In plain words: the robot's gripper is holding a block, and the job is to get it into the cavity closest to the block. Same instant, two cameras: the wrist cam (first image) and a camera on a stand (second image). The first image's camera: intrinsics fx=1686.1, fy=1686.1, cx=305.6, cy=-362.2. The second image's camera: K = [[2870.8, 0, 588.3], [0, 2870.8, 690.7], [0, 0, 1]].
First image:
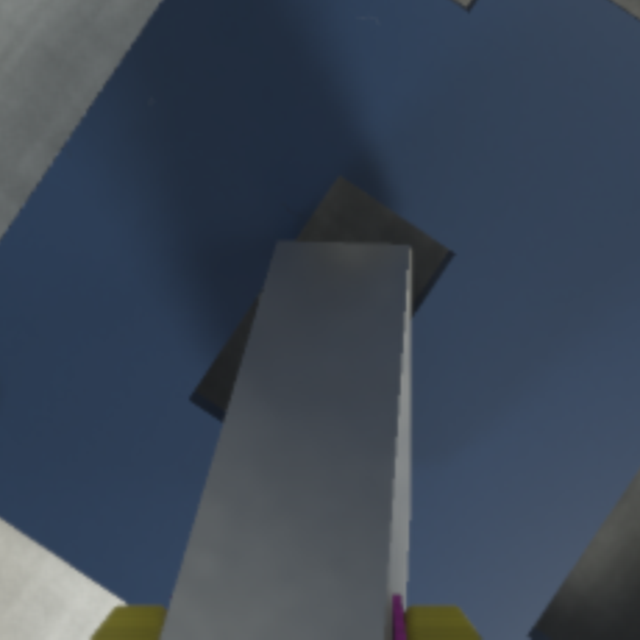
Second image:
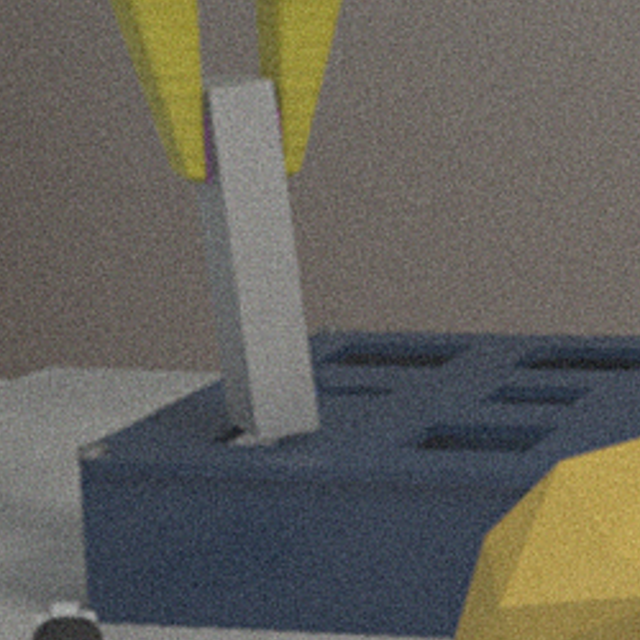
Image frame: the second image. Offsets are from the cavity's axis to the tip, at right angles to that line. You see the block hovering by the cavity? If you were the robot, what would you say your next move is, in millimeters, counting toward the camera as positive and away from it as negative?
-3.4 mm
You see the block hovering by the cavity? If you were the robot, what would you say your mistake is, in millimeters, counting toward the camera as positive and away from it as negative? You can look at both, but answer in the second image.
+3.4 mm
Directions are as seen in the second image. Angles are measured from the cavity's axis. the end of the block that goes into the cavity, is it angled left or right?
right
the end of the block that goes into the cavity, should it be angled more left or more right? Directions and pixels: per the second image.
left
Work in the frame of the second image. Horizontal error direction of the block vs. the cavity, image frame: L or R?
R
